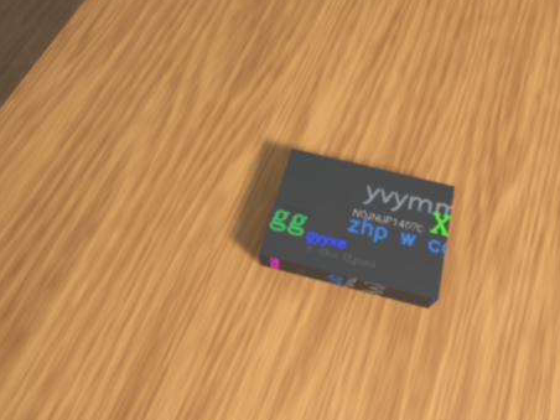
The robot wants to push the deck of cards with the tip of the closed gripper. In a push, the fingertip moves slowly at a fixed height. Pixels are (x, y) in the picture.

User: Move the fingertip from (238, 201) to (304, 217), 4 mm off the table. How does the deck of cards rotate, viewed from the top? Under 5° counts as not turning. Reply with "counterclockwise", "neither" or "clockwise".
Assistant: neither
